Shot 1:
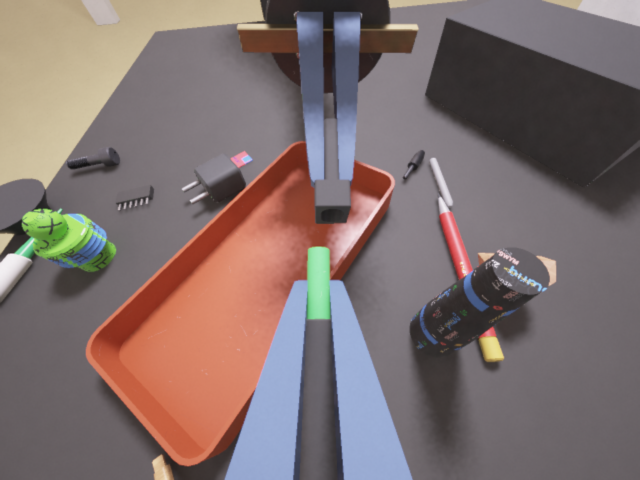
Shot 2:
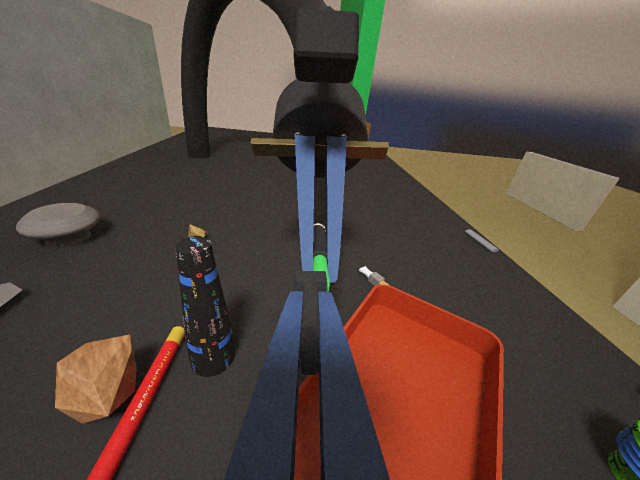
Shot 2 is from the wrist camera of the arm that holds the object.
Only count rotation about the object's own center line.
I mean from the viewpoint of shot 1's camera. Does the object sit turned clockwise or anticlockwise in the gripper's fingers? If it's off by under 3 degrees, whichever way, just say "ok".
ok
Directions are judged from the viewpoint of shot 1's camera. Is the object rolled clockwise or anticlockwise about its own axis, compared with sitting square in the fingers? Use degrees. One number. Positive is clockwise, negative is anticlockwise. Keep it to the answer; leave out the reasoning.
0
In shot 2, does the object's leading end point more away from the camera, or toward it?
away
